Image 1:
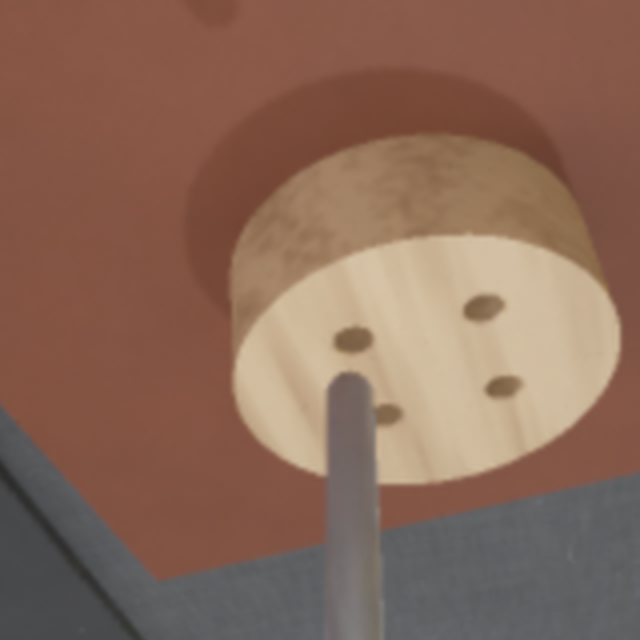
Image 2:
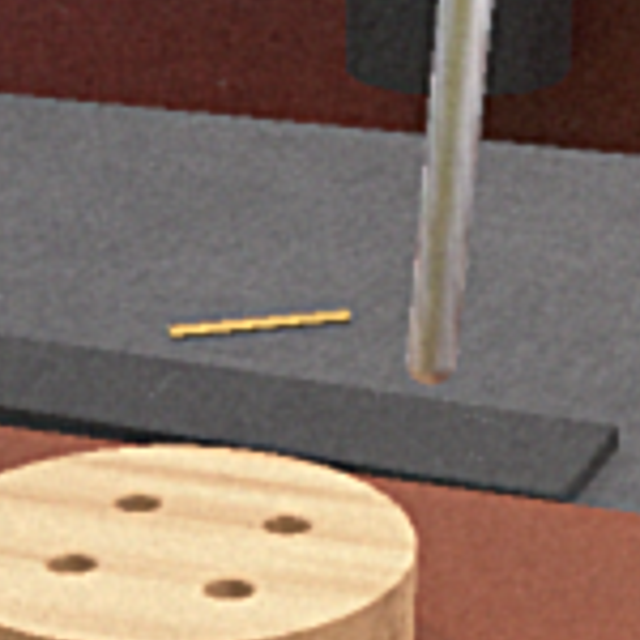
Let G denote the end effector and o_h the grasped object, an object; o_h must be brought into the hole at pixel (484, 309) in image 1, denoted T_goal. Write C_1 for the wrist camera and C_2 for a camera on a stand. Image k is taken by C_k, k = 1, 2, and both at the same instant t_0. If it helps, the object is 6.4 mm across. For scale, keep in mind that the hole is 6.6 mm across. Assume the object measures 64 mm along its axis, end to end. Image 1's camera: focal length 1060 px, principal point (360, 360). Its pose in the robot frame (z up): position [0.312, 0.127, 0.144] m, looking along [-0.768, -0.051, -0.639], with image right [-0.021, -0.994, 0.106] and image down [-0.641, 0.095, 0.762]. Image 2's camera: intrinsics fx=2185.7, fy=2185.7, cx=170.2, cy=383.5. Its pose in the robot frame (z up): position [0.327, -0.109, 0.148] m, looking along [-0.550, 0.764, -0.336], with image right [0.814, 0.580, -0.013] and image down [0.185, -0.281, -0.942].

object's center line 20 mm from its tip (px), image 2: (443, 229)
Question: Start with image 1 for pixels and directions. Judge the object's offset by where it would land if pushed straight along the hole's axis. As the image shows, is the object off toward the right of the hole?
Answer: No
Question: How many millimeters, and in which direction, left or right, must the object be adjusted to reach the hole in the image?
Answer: 21.1 mm, right
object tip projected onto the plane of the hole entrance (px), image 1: (333, 256)
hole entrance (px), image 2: (228, 587)
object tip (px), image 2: (429, 383)
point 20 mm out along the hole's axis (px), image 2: (228, 438)
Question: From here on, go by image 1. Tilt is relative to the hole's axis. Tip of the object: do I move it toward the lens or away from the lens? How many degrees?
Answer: Toward the lens, 2°
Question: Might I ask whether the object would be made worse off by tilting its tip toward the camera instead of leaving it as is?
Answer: No
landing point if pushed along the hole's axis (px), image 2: (424, 550)
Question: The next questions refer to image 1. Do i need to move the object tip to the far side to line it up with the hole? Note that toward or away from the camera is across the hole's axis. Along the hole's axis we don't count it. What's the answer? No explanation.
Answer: yes
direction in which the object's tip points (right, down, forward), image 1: [-0.02, -0.75, 0.66]
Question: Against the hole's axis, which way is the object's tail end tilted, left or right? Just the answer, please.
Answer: left
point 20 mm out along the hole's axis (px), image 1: (509, 409)
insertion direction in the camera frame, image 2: [0.01, 0.94, 0.34]
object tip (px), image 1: (349, 377)
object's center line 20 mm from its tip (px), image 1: (352, 502)
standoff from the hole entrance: 23.0 mm
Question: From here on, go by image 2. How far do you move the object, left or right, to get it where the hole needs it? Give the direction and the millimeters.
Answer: 24.8 mm left
